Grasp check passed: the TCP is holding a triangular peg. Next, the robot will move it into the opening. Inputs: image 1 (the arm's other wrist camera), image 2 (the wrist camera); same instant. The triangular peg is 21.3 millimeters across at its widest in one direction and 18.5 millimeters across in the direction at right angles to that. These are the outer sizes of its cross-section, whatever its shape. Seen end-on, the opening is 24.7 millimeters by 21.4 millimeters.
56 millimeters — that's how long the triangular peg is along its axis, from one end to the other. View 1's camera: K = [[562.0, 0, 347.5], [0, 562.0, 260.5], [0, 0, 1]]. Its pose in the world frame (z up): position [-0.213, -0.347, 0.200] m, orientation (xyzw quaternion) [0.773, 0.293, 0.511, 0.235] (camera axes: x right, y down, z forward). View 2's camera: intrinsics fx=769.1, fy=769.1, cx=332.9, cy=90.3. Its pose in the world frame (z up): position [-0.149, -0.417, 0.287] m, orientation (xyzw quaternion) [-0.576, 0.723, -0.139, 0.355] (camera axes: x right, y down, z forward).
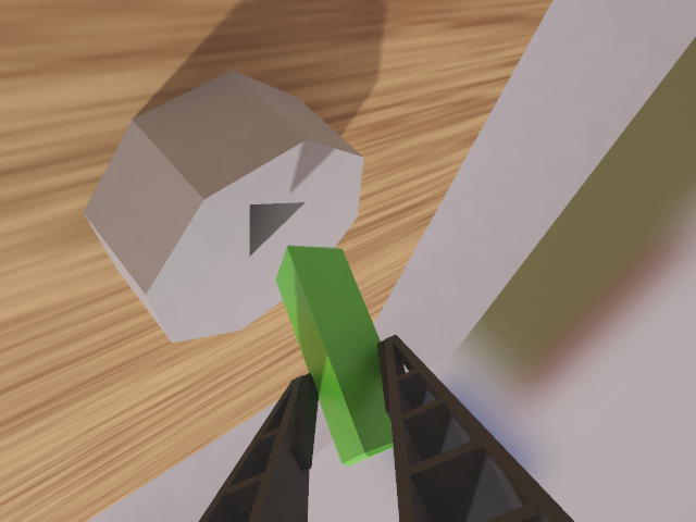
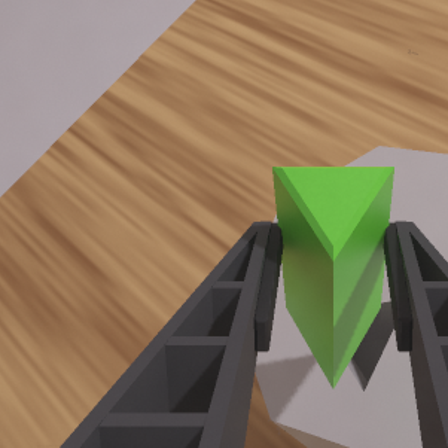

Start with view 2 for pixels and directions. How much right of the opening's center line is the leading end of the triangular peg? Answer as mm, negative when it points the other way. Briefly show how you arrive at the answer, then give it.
Tip at (333, 335), opening at (362, 333)
Gap along the axis ≈ 19.3 mm
Pushed straight in, it lands at (362, 367)
Its miss has a component of 1.1 px left
Scale that way ≈ 3.95 px/mm
Offset = 1.1 / 3.95 = 0.3 mm
Final answer: -0.3
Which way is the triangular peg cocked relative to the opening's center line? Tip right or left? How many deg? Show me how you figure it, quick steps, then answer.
Tip at (333, 335)
50 mm back along its center line: (333, 210)
If it were straight, that would be at (232, 225)
The difference has a component of 95.4 px right
At about 5.39 px/mm, that's 95.4 / 5.39 = 17.7 mm
Its back end leans asin(17.7 / 50) = 21° that way, so its tip points left
Final answer: left, 21°
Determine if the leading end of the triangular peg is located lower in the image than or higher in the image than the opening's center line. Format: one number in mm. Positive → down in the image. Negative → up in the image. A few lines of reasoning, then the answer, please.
Tip at (333, 335), opening at (362, 333)
Gap along the axis ≈ 19.3 mm
Pushed straight in, it lands at (362, 367)
Its miss has a component of 33.5 px down in the image
Scale that way ≈ 4.04 px/mm
Offset = 33.5 / 4.04 = 8.3 mm
Final answer: 8.3
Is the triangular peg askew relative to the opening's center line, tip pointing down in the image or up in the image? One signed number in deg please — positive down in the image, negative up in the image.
1
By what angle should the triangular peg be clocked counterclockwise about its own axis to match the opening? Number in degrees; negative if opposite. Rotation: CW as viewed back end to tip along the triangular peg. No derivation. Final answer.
0
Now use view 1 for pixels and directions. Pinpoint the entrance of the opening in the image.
(269, 221)
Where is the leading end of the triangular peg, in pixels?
(300, 255)
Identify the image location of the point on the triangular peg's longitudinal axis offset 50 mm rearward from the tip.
(368, 432)
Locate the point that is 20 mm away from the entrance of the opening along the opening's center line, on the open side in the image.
(310, 266)
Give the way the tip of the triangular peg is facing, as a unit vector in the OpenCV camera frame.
[-0.36, -0.87, 0.33]
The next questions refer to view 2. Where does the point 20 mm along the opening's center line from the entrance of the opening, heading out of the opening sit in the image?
(333, 299)
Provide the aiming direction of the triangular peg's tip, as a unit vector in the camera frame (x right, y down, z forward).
[0.00, 0.67, 0.74]
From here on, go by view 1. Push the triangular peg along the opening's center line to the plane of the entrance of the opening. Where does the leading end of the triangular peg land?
(259, 211)
